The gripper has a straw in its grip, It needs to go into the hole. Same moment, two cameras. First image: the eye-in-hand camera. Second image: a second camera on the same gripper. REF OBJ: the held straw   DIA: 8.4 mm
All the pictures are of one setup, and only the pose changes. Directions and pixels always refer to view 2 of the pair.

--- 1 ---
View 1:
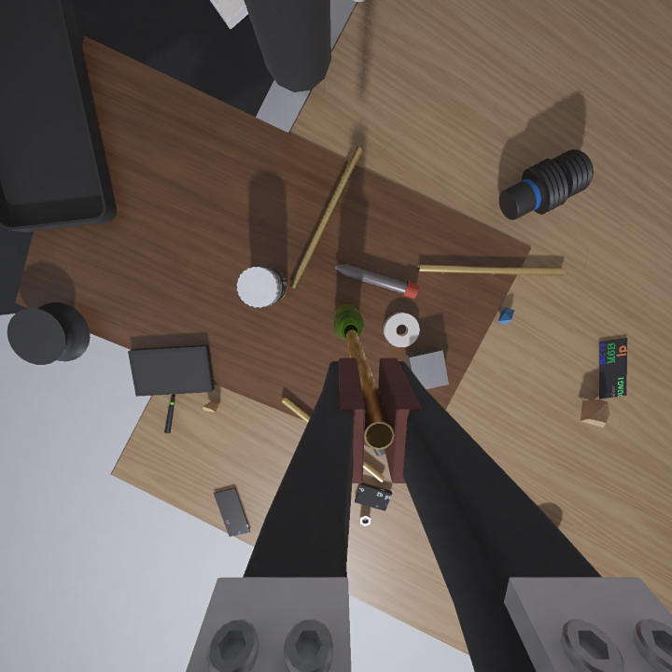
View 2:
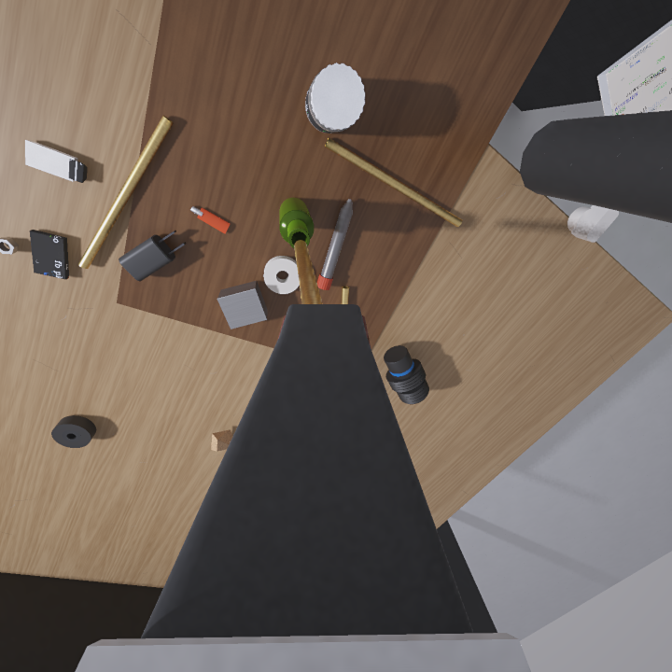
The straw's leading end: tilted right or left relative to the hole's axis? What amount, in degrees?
0.0°
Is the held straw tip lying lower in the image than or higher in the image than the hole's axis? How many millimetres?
0.0 mm
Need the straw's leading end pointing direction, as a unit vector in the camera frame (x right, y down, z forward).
[-0.15, -0.50, 0.85]

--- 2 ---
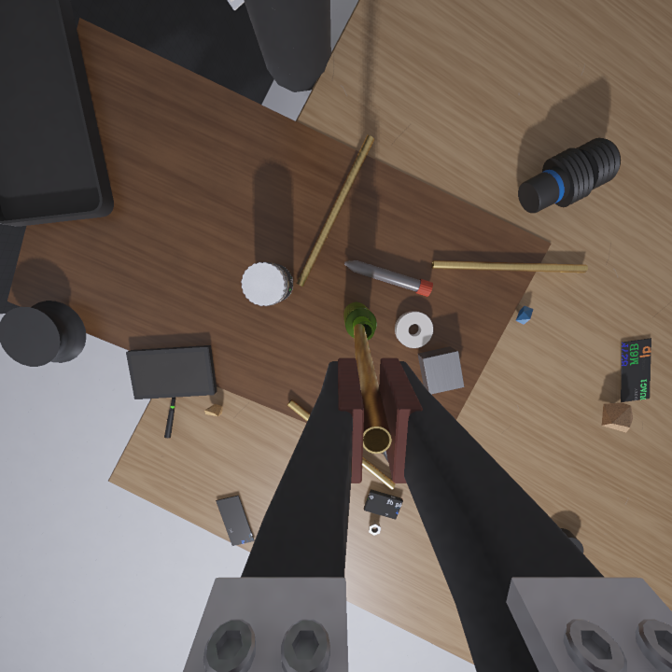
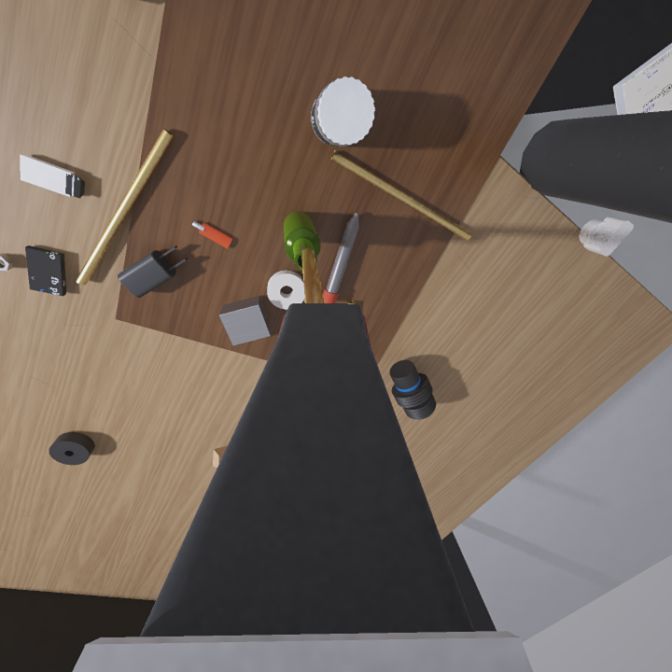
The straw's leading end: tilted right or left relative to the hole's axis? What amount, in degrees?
Right, 1.7°
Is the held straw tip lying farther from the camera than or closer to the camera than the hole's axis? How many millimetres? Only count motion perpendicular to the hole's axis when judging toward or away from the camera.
Closer, 3.9 mm
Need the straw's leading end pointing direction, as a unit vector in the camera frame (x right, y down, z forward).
[-0.11, -0.47, 0.88]

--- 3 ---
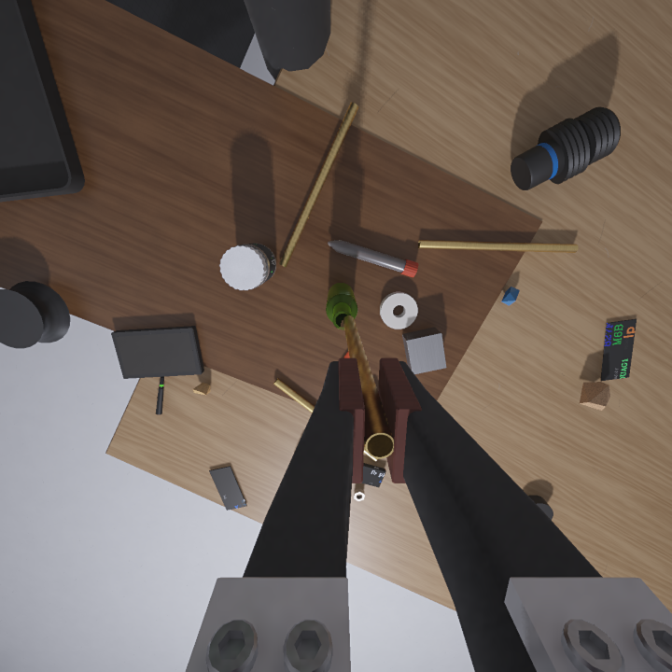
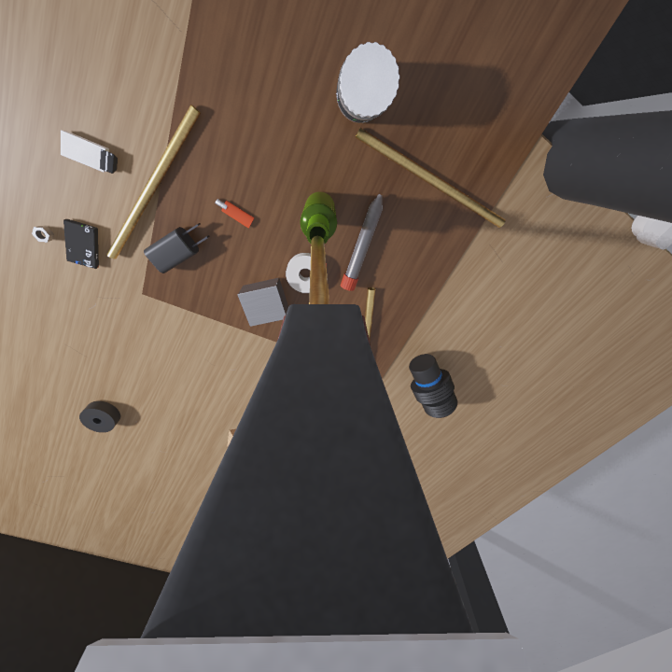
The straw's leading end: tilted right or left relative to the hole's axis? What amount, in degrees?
Left, 1.6°
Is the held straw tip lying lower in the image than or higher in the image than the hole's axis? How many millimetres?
Lower, 4.5 mm
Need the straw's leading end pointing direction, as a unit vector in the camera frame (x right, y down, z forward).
[-0.06, -0.52, 0.85]

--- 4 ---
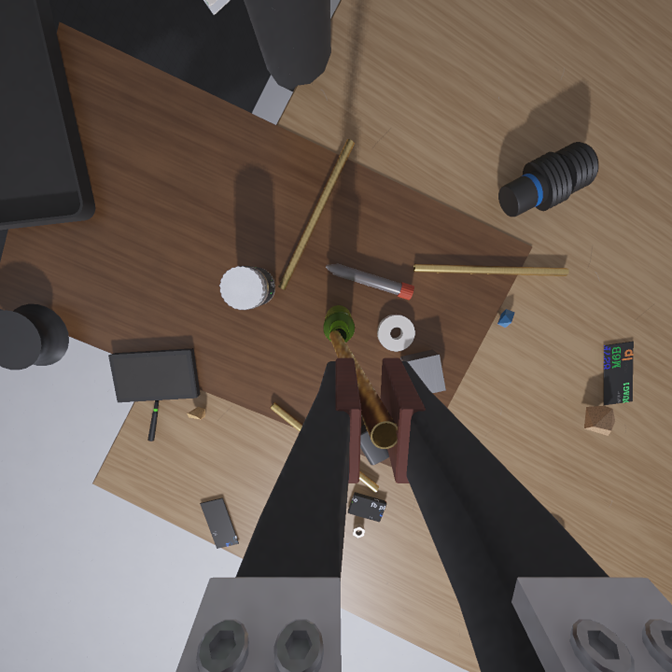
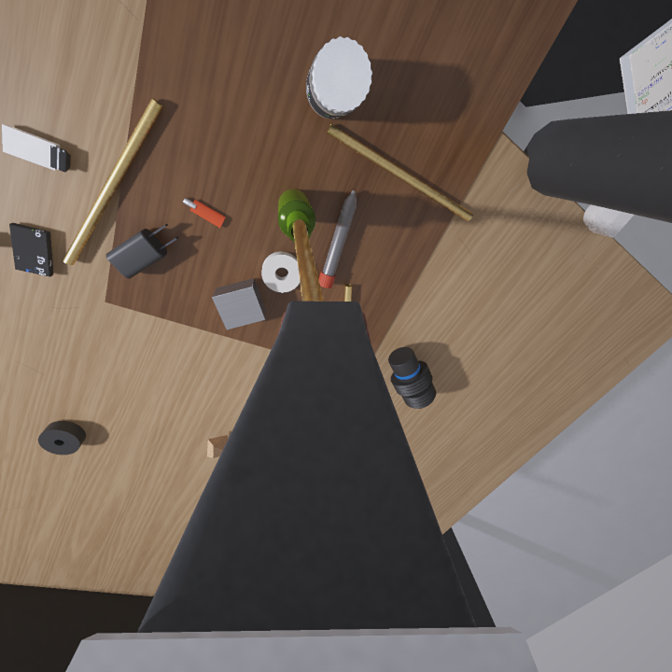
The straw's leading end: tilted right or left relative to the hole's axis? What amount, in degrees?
Left, 0.1°
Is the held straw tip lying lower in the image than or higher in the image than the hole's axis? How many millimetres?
Higher, 3.4 mm
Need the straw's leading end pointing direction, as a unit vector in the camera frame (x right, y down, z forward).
[-0.15, -0.58, 0.80]
